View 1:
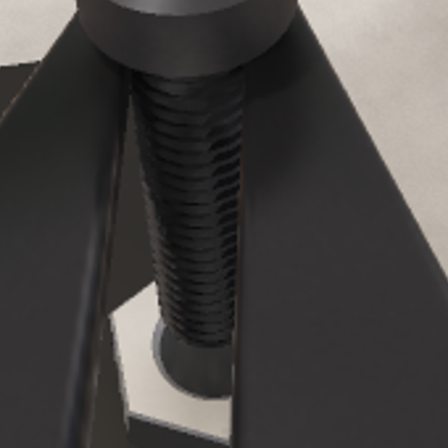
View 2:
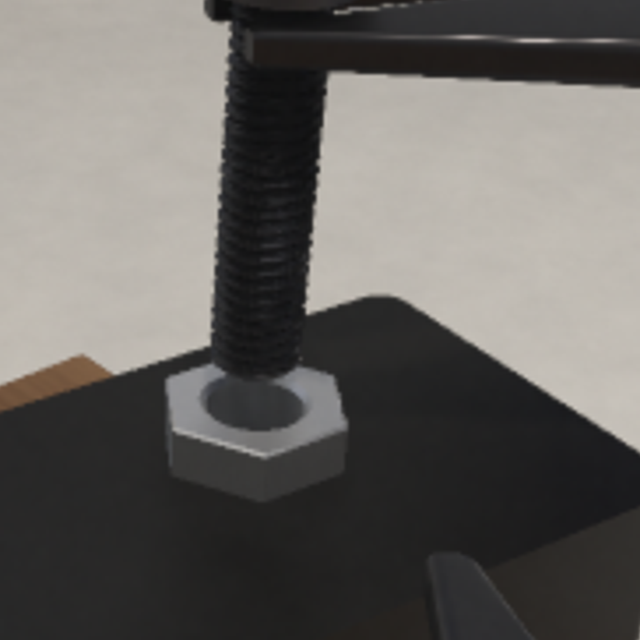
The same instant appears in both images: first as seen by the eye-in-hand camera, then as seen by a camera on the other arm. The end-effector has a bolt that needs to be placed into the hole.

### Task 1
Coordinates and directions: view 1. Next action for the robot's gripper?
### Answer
Tilt the bolt's rear end 2.3° right, pivoting on its leading end. Move the bolt 1 mm towards the camera. Then guide it straight in.

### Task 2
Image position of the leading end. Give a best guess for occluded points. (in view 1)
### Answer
[212, 304]

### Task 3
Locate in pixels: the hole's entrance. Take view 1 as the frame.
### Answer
[216, 341]

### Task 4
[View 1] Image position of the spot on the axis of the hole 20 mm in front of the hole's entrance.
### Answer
[216, 242]

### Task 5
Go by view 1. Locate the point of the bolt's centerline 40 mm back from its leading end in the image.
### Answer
[193, 63]

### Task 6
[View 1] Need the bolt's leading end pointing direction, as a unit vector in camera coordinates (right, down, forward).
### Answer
[-0.01, 0.69, 0.72]

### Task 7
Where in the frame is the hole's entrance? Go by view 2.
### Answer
[255, 400]

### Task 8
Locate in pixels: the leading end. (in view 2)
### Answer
[254, 357]

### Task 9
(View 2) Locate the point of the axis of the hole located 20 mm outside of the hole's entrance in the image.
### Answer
[264, 260]

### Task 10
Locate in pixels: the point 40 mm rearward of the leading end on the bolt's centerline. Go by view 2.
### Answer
[278, 54]

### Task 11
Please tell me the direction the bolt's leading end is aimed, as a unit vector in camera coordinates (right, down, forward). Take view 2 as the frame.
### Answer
[-0.03, 0.76, 0.65]

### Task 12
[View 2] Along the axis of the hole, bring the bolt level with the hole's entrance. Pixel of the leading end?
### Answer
[251, 403]

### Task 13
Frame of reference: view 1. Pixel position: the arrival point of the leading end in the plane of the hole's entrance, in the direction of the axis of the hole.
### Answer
[212, 336]

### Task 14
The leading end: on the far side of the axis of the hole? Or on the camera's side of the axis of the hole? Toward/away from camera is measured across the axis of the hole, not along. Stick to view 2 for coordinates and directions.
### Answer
Camera's side

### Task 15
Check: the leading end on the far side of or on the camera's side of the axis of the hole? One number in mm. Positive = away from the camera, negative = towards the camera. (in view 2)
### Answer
-1
